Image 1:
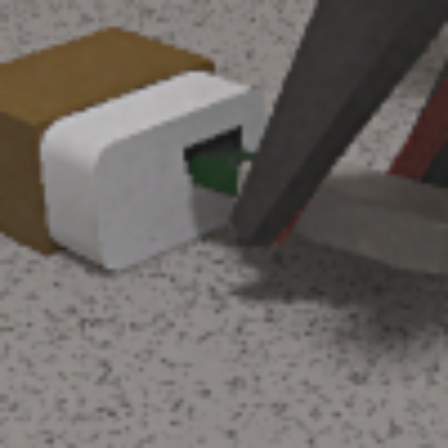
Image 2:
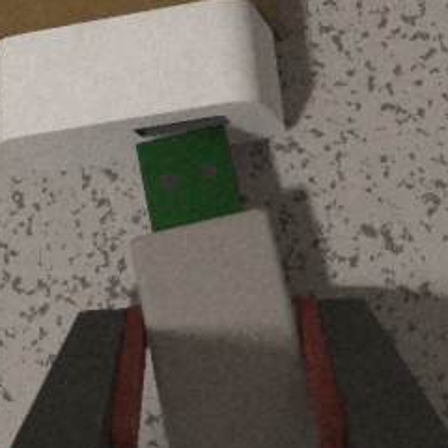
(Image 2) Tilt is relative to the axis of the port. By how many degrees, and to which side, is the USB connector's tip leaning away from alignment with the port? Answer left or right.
7 degrees, left
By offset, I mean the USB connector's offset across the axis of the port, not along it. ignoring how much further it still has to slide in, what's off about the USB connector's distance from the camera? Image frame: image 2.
it's too far
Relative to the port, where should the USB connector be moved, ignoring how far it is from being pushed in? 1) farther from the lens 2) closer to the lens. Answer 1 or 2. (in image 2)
2
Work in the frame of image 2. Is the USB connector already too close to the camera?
No
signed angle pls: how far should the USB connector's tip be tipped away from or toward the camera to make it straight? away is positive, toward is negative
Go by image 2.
-2°
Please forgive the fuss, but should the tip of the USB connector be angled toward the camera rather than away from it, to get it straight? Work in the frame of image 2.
Yes
